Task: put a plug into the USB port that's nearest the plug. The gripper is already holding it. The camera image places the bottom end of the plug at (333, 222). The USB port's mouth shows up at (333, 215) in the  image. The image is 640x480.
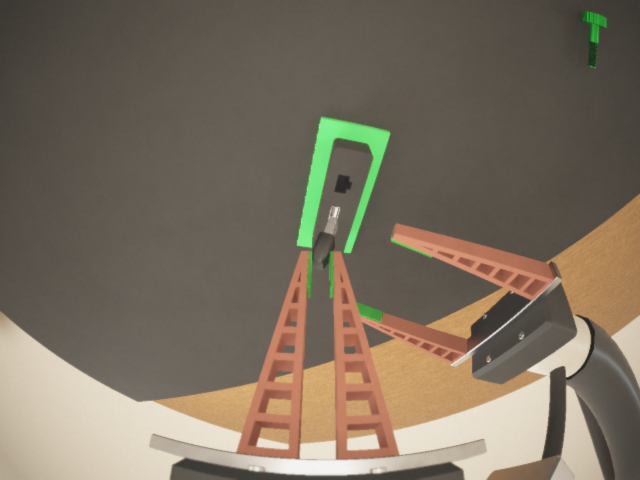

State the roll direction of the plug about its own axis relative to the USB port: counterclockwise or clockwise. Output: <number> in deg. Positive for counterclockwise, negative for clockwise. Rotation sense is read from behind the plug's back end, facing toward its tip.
+10
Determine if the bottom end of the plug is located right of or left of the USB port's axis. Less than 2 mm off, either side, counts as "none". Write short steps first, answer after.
Tip at (333, 222), USB port at (333, 215)
Gap along the axis ≈ 12.5 mm
Pushed straight in, it lands at (333, 210)
Its miss has a component of 0.2 px left
Scale that way ≈ 1.59 px/mm
Offset = 0.2 / 1.59 = 0.1 mm
So: none
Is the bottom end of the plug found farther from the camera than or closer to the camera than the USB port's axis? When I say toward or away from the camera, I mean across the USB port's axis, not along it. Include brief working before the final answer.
Tip at (333, 222), USB port at (333, 215)
Gap along the axis ≈ 12.5 mm
Pushed straight in, it lands at (333, 210)
Its miss has a component of 4.7 px closer to the camera
Scale that way ≈ 1.3 px/mm
Offset = 4.7 / 1.3 = 3.6 mm
So: Closer
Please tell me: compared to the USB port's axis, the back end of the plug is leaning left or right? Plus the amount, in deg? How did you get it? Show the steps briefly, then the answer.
Tip at (333, 222)
20 mm back along its center line: (323, 251)
If it were straight, that would be at (334, 245)
The difference has a component of 12.3 px left
At about 1.84 px/mm, that's 12.3 / 1.84 = 6.7 mm
Its back end leans asin(6.7 / 20) = 20° that way, so its tip points right
So: Left, 20°
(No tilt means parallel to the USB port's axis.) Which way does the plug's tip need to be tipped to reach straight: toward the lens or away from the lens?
Away from the lens, by 18°.
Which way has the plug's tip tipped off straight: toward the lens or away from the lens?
Toward the lens, by 18°.
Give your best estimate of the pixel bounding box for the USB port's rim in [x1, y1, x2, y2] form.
[328, 206, 339, 223]
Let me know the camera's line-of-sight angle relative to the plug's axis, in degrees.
57°
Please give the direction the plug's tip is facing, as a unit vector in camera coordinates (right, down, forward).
[0.32, -0.80, 0.50]
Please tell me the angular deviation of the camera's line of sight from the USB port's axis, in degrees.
36°
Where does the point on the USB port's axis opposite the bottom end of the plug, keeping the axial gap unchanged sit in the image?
(334, 227)
